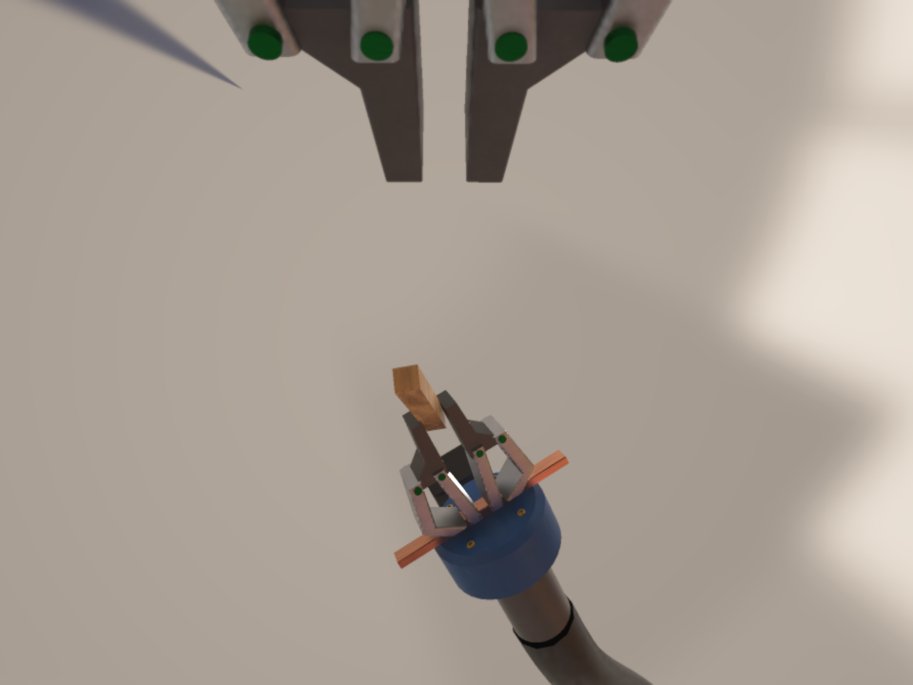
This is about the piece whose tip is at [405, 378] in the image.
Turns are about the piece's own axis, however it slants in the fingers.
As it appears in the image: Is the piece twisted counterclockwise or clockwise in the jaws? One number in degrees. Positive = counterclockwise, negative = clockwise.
-23

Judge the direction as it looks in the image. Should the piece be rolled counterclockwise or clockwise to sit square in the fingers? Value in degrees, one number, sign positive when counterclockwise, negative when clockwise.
23
